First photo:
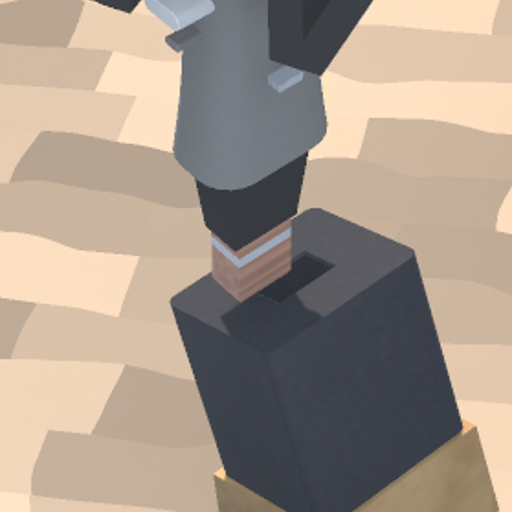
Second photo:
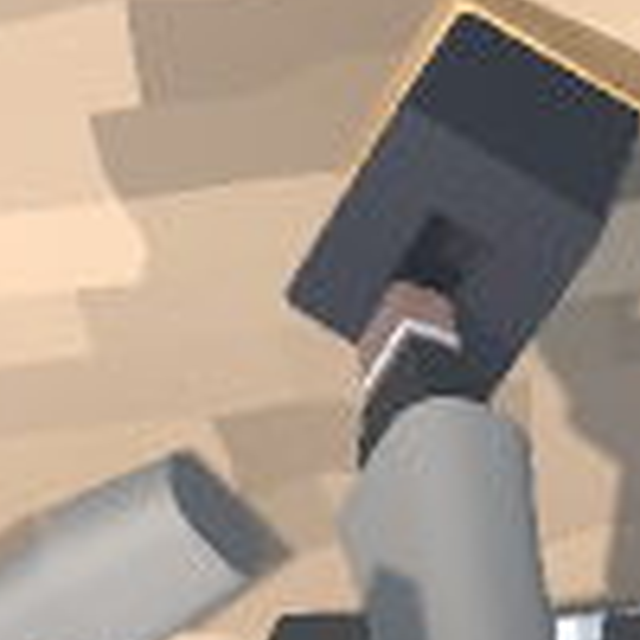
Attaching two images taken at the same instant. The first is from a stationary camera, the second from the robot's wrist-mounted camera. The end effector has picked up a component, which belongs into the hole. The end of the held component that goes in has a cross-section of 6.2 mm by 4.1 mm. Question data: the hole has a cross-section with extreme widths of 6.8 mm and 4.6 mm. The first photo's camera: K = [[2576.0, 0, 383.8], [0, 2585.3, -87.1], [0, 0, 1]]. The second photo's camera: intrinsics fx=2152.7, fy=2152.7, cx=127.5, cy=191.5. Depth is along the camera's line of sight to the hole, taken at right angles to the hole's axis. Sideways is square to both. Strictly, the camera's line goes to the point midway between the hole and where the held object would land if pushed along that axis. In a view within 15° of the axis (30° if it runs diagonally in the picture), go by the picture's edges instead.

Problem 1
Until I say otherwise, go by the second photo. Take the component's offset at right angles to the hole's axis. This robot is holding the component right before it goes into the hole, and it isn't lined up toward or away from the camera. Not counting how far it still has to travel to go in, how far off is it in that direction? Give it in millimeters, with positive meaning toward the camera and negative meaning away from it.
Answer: -4.0 mm
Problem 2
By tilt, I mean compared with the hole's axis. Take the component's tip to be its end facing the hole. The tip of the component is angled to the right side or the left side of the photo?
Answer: It is angled to the left side.
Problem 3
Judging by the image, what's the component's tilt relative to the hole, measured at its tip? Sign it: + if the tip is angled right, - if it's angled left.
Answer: -21°
